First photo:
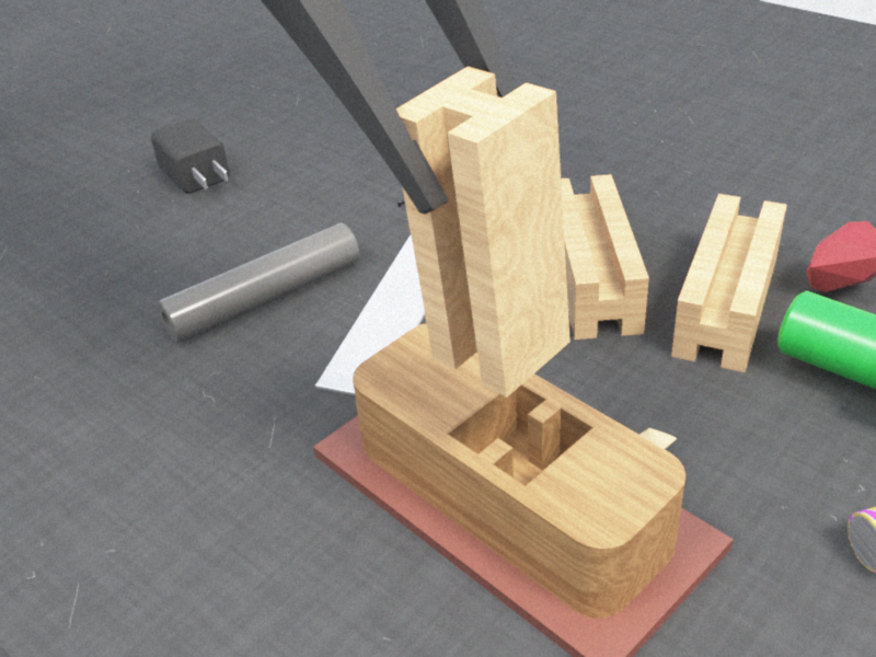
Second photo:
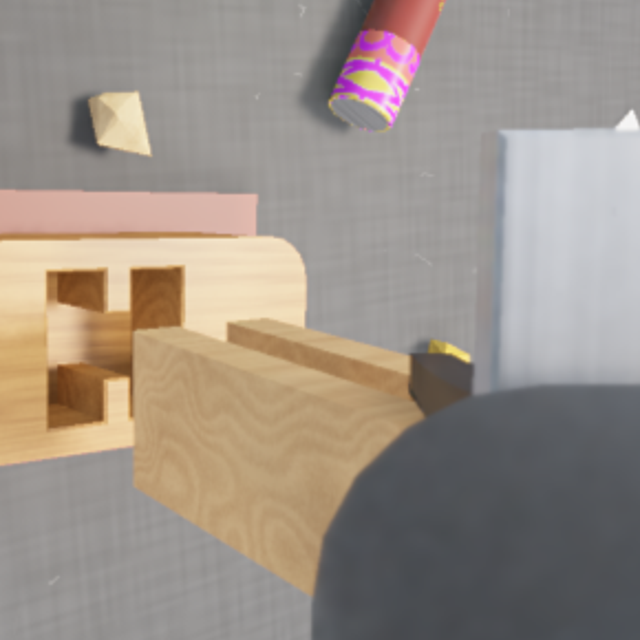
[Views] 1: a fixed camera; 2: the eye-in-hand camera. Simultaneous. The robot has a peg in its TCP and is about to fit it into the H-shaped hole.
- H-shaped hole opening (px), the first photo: (520, 429)
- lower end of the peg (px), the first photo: (500, 349)
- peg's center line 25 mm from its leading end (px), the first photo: (493, 288)
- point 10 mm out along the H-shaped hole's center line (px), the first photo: (519, 408)
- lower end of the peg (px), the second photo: (202, 399)
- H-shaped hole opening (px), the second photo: (118, 345)
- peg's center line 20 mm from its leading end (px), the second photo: (256, 423)
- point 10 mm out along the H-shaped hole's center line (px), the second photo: (139, 351)
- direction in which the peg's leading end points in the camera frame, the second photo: [-0.54, -0.17, 0.82]
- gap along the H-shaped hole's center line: 39 mm
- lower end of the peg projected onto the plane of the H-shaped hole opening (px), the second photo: (108, 371)
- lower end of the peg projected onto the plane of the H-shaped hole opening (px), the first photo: (503, 434)

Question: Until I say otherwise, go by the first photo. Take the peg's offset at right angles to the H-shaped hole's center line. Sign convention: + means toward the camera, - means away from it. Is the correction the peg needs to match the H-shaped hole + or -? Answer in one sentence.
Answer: The correction is -.

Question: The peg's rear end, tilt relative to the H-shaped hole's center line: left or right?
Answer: left

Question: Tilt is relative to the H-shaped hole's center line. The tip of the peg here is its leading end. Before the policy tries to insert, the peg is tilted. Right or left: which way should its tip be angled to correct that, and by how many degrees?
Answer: Left, 4 degrees

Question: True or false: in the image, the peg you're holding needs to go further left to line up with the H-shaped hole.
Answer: False

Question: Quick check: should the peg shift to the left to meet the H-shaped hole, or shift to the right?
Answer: It should shift to the right.

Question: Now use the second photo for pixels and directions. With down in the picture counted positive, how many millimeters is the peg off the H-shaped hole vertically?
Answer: 6 mm

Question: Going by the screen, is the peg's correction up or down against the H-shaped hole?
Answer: The correction is up on the screen.
